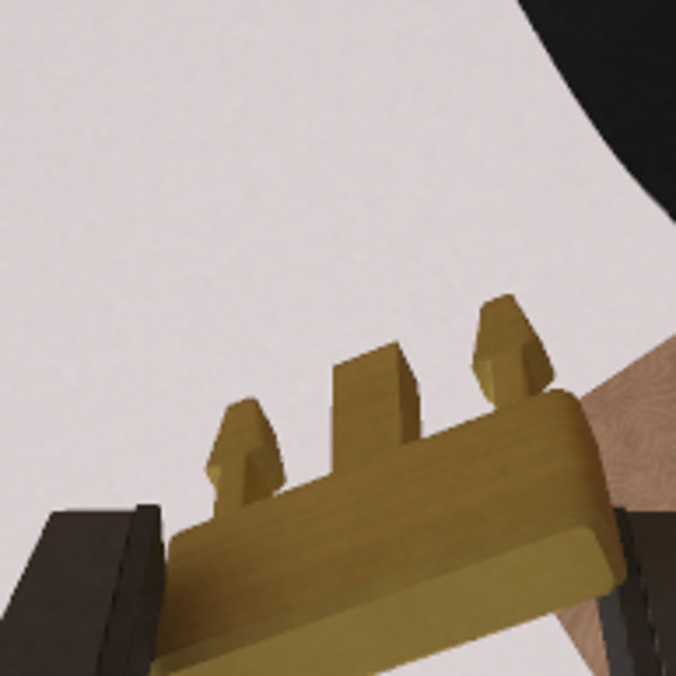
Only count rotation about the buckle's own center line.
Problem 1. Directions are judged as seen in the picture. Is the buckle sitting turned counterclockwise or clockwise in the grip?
Counterclockwise

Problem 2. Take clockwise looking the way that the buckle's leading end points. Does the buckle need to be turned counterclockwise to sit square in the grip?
No

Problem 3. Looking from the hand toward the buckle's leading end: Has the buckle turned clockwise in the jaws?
No
